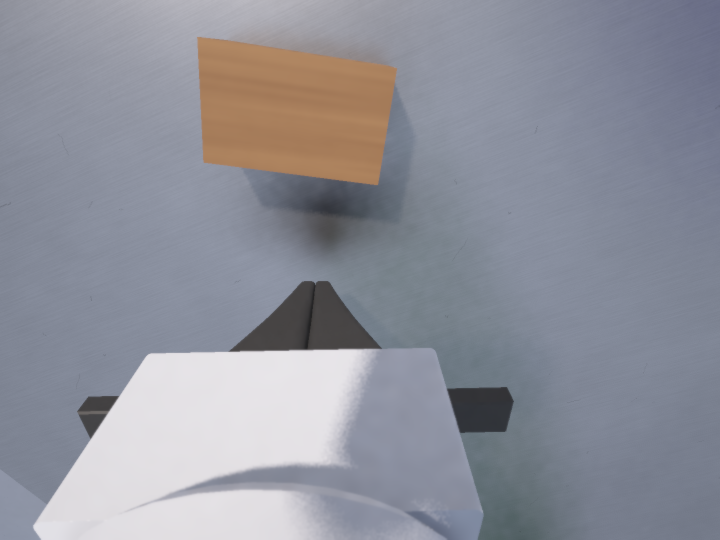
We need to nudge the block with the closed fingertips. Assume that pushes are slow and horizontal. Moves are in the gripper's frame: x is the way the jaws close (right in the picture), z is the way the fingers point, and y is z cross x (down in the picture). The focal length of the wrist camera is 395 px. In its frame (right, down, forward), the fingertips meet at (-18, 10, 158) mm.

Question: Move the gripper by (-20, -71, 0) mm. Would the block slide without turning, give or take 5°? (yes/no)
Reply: no

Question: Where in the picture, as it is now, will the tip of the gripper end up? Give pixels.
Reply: (239, 106)

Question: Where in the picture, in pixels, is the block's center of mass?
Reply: (300, 111)
